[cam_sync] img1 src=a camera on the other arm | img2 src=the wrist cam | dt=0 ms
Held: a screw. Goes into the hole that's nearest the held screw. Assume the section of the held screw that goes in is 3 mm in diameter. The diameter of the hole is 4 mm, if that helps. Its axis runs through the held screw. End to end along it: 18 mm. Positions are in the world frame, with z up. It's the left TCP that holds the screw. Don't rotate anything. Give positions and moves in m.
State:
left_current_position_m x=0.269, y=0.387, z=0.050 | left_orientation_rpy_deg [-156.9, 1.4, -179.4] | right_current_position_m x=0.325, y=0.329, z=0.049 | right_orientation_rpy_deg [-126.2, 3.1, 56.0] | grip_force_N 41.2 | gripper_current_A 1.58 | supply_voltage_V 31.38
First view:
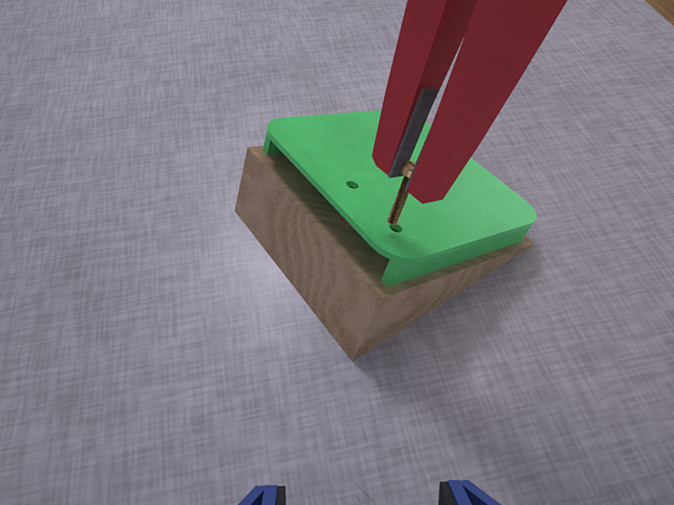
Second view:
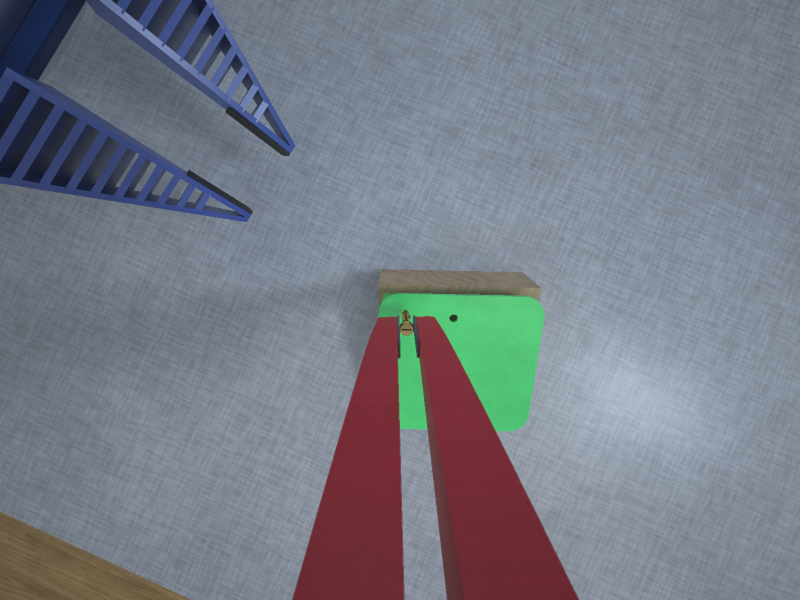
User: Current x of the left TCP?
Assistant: 0.269
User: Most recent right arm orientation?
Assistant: [-126.2, 3.1, 56.0]
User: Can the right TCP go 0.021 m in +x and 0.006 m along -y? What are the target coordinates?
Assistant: x=0.346, y=0.323, z=0.049
